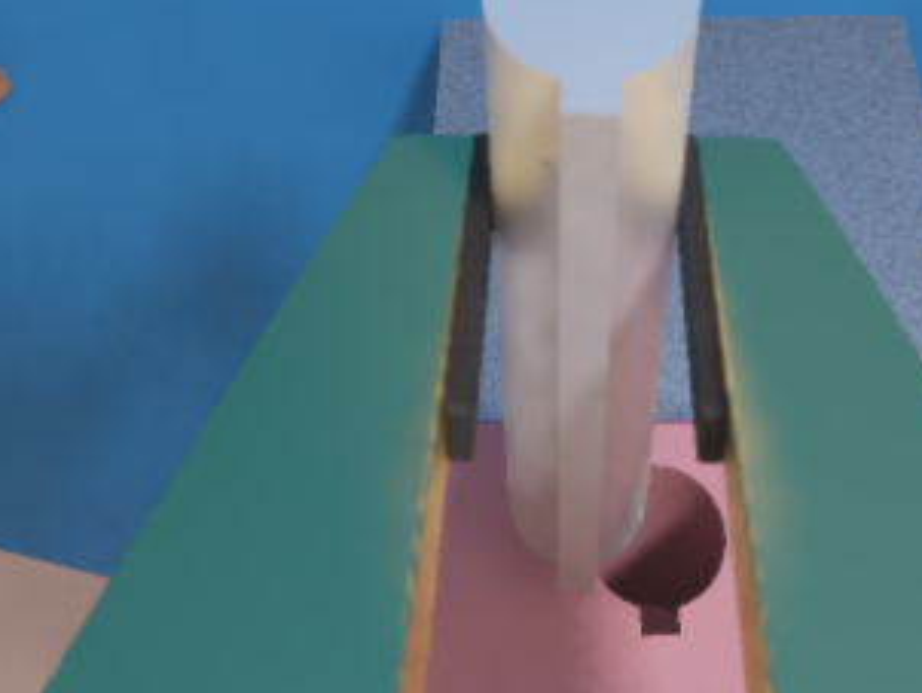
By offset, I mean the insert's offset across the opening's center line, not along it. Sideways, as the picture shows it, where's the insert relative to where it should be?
Too far left
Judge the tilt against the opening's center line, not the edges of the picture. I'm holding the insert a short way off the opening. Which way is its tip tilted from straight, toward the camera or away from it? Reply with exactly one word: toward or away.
away
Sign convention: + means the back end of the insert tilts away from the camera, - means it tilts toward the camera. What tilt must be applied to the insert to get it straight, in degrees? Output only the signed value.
+2.7
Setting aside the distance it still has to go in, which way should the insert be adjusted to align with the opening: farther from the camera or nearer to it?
Nearer
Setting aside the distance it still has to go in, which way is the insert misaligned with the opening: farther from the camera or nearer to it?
Farther
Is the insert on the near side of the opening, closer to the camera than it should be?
No
